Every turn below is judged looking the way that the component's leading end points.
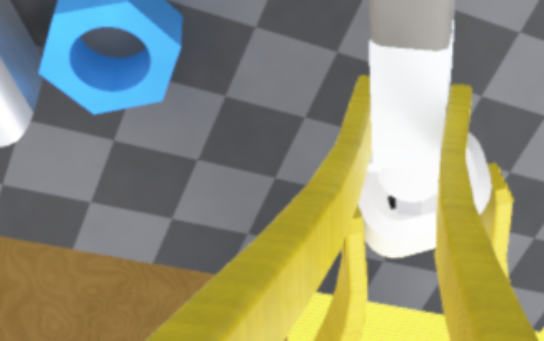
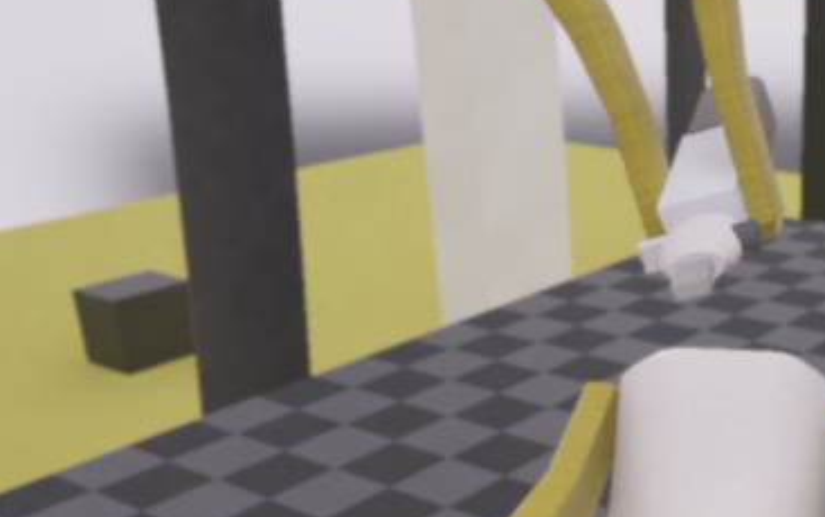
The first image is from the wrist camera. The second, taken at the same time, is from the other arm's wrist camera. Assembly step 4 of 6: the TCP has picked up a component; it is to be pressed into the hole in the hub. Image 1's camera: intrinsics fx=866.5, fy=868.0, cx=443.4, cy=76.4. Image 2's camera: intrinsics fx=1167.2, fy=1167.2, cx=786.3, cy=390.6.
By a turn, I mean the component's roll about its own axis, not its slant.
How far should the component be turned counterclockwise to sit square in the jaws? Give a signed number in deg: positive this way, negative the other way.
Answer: 0.0
